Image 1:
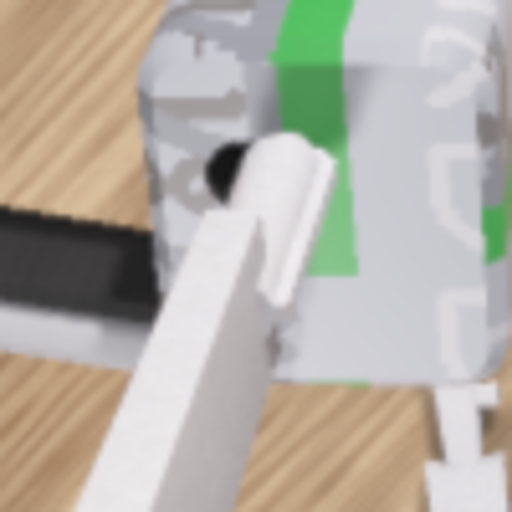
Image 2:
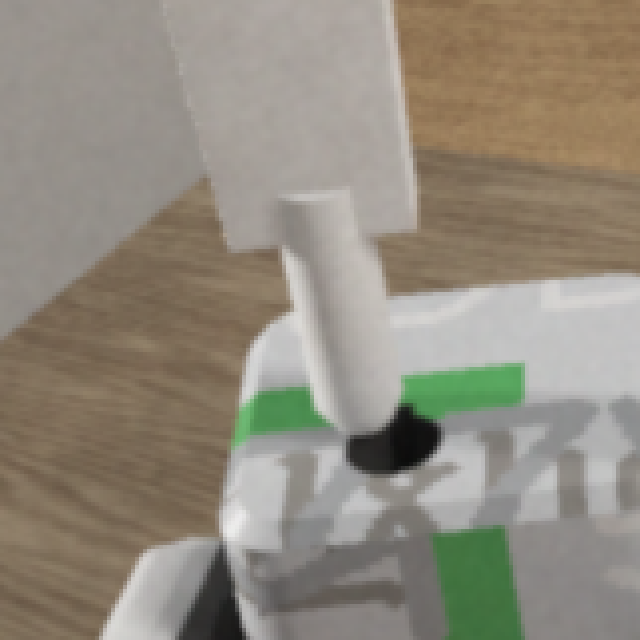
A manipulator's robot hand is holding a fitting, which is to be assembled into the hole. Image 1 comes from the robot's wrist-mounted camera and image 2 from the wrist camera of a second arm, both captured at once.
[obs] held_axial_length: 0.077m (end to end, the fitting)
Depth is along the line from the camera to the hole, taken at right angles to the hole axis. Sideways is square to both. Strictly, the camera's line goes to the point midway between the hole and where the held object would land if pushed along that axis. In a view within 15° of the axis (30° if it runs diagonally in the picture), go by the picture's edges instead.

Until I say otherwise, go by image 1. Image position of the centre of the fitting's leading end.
[288, 155]
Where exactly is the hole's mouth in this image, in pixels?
[249, 178]
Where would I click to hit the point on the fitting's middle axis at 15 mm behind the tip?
[233, 308]
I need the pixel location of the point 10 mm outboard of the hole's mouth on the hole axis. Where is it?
[215, 277]
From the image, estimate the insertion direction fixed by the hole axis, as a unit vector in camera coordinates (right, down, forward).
[0.00, -0.51, 0.86]
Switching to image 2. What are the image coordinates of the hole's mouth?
[394, 443]
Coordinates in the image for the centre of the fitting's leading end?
[363, 415]
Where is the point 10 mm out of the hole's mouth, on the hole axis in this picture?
[364, 289]
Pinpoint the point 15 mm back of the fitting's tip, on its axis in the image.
[317, 184]
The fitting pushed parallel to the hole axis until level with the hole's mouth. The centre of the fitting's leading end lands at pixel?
[364, 418]
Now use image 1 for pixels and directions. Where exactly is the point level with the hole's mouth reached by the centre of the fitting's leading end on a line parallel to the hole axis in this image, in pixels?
[289, 153]
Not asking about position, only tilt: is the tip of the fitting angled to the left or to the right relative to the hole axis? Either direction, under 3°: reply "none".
none
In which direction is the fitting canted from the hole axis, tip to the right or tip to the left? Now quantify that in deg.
right, 1°
